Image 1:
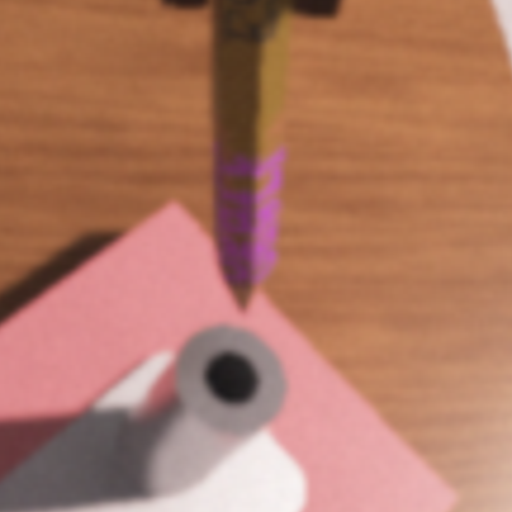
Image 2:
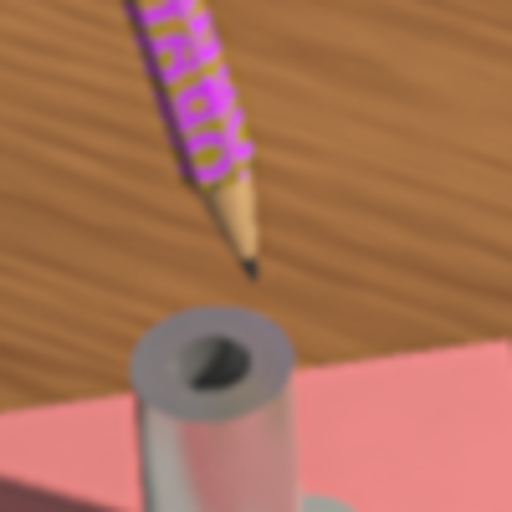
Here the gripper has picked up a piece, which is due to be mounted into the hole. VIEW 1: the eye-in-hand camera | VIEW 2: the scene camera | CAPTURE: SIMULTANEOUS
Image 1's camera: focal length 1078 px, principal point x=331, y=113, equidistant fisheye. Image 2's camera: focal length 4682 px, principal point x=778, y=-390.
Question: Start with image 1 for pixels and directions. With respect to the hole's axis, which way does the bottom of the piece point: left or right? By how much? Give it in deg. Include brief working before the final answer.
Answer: Bottom at x=242, y=311
50 mm back along its center line: x=246, y=161
If it were straight, that would be at x=352, y=180
The difference has a component of 102.5 px left
At about 6.28 px/mm, that's 102.5 / 6.28 = 16.3 mm
Its back end leans asin(16.3 / 50) = 19° that way, so its bottom points right
Final answer: 19 degrees right
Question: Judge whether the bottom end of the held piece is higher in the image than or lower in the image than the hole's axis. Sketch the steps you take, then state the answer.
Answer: Bottom at x=242, y=311, hole at x=232, y=378
Gap along the axis ≈ 7.6 mm
Pushed straight in, it lands at x=229, y=327
Its miss has a component of 50.4 px toward the top of the picture
Scale that way ≈ 4.71 px/mm
Offset = 50.4 / 4.71 = 10.7 mm
Final answer: Higher
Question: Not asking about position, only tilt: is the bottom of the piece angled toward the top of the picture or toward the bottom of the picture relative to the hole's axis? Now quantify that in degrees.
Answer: 1 degree down
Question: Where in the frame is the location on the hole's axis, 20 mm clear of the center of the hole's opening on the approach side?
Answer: x=269, y=339
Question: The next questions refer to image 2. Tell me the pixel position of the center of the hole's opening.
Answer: x=212, y=363
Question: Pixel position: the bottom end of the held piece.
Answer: x=254, y=279
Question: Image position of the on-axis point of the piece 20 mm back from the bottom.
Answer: x=215, y=160
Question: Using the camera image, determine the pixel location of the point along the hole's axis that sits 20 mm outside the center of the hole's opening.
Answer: x=205, y=260
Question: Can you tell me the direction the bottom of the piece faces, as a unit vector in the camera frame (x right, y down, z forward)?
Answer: [0.23, 0.89, 0.39]
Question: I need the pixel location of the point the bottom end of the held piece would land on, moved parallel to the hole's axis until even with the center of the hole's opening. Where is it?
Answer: x=257, y=318
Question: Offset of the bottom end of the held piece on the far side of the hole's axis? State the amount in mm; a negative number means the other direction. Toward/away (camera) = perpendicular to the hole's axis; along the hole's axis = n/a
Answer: +8.4
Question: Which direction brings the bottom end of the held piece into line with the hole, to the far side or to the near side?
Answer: Near side
